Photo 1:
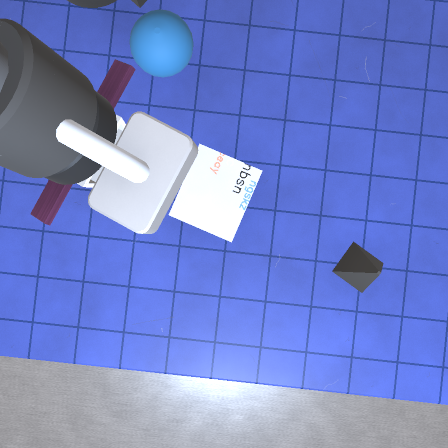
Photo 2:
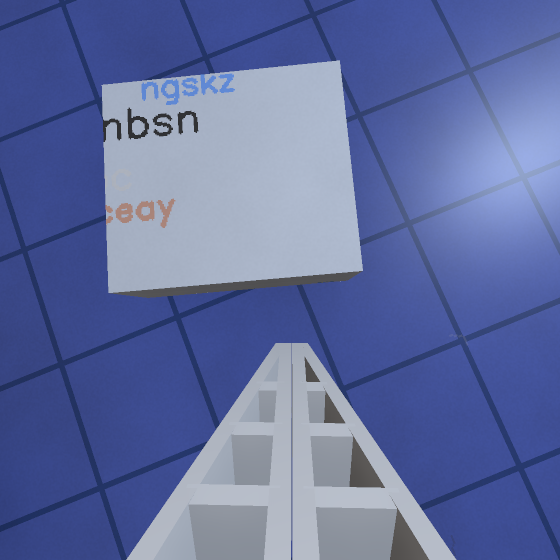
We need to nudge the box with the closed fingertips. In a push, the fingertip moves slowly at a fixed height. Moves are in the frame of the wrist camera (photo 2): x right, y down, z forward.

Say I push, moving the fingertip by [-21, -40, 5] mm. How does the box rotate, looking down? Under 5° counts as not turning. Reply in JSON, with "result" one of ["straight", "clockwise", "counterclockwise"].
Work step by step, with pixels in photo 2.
The push goes from [291, 368] to [219, 222].
In photo 2, it goes mostly up.
The center of mass is at [234, 190].
The push's line passes left of the center of mass.
Pushing up, left of the center of mass, turns it clockwise.
Answer: {"result": "clockwise"}
